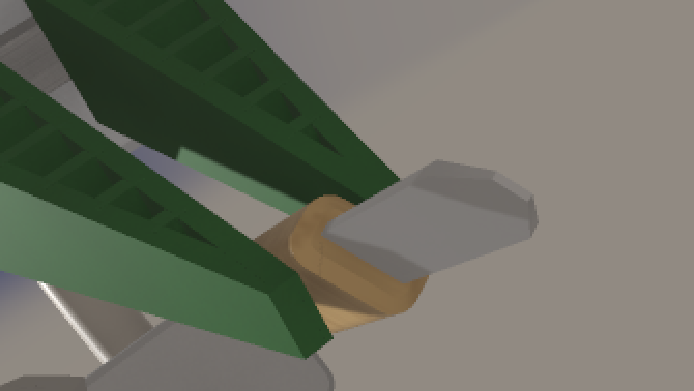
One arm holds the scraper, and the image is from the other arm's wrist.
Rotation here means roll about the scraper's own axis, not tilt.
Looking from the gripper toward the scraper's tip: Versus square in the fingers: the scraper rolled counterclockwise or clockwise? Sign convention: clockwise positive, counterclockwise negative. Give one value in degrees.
23

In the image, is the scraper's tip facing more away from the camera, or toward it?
toward

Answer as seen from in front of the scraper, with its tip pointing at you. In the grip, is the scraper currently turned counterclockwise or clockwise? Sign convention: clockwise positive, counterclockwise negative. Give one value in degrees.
-23
